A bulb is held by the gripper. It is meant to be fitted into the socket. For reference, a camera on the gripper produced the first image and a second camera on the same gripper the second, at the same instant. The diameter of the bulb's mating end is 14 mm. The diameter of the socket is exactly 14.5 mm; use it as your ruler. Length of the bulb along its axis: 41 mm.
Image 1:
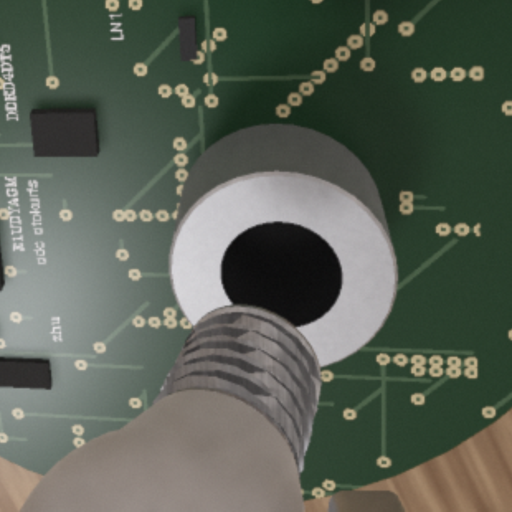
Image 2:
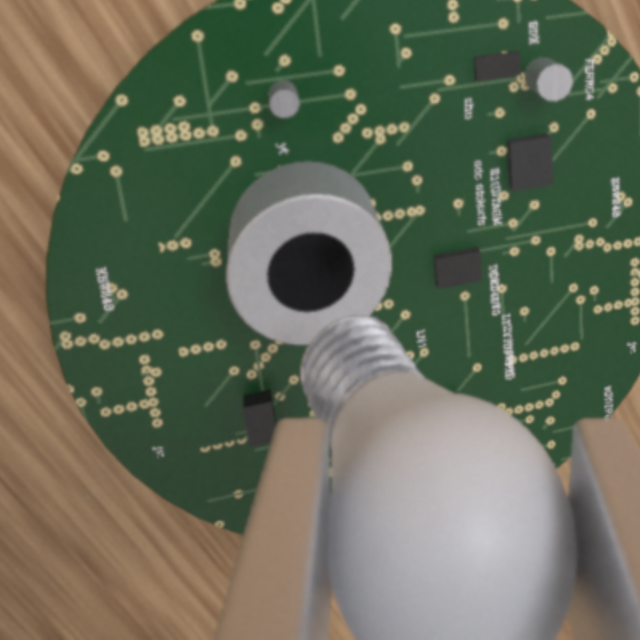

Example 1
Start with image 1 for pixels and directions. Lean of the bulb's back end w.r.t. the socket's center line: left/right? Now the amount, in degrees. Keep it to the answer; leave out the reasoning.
Left, 12°
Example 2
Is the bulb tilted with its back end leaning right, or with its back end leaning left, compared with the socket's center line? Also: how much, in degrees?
Left, 12°
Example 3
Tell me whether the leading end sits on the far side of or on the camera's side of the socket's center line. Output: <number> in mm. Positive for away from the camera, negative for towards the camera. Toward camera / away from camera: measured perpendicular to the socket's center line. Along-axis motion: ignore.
-2.2
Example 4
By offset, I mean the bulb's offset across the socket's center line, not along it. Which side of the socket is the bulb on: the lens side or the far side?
the lens side
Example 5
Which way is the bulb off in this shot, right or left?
It's off to the left.
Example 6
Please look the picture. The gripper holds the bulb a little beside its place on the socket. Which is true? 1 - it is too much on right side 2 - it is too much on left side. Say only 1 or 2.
2
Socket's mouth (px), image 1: [280, 275]
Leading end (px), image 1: [253, 362]
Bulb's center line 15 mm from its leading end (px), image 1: [213, 468]
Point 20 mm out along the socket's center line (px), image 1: [284, 383]
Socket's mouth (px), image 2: [311, 272]
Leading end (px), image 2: [347, 359]
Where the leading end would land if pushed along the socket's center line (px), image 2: [330, 281]
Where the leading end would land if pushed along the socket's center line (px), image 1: [255, 258]
